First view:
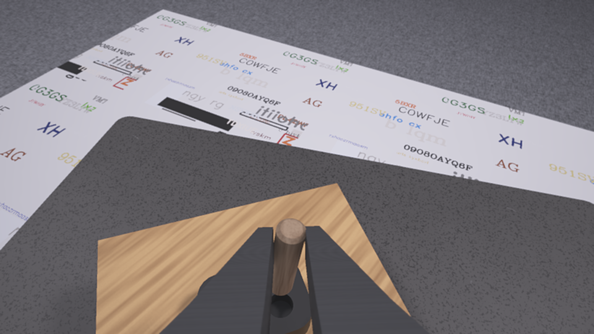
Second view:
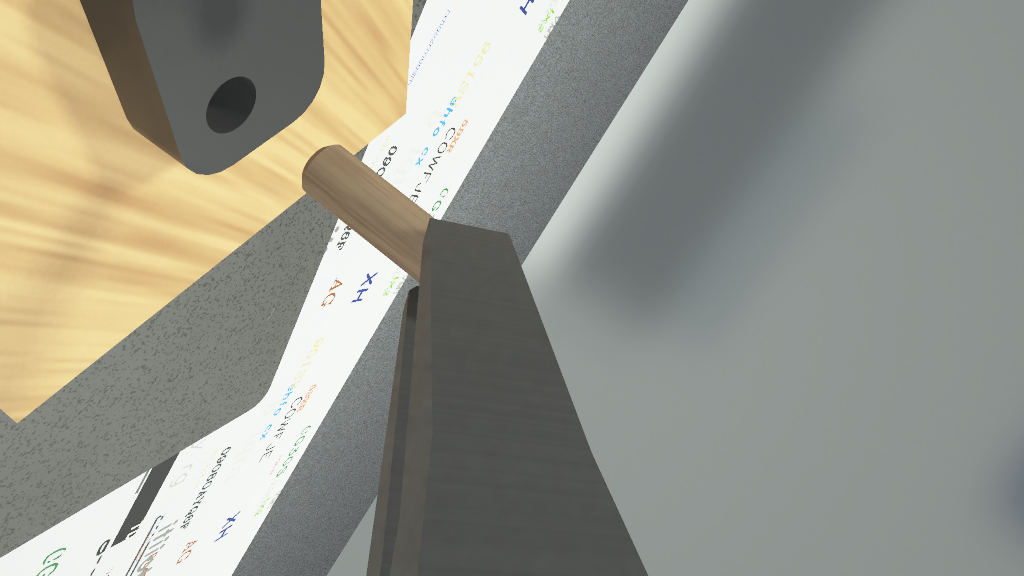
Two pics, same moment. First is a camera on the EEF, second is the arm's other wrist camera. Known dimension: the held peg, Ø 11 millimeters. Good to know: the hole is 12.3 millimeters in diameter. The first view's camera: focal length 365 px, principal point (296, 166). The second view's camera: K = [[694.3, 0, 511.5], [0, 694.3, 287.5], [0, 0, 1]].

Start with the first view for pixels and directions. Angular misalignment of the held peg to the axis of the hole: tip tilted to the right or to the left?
left
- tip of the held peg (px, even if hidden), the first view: (280, 284)
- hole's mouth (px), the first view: (280, 305)
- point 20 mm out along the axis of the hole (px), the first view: (281, 286)
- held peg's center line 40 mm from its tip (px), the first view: (290, 233)
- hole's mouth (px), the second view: (231, 105)
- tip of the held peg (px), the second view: (317, 164)
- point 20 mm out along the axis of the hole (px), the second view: (309, 159)
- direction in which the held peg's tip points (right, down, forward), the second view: [-0.78, -0.61, 0.13]
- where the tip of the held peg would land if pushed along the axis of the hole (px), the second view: (230, 103)
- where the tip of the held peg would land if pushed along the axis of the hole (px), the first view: (279, 306)
